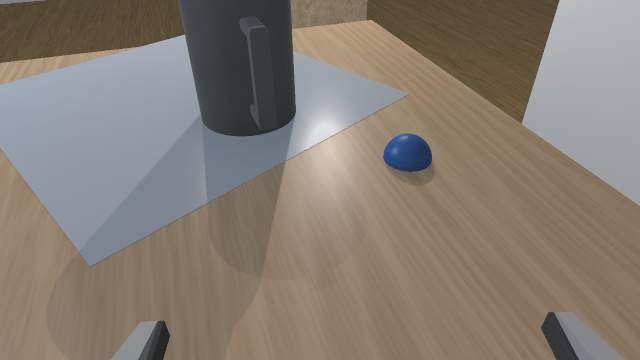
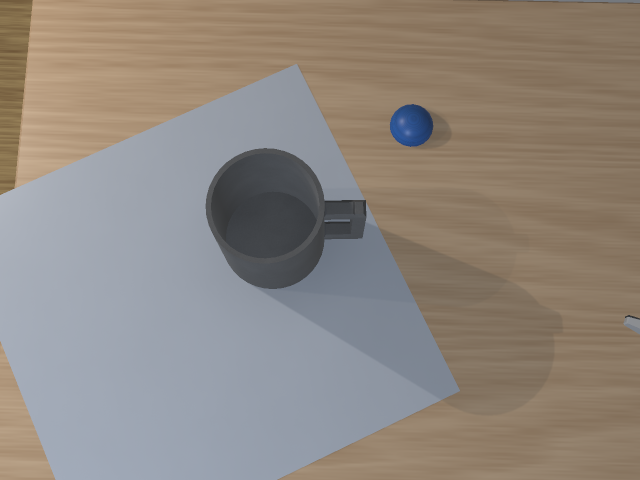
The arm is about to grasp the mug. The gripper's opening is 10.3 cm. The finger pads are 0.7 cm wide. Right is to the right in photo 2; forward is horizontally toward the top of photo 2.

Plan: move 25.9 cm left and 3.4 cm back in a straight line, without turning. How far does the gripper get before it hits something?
About 21.0 cm
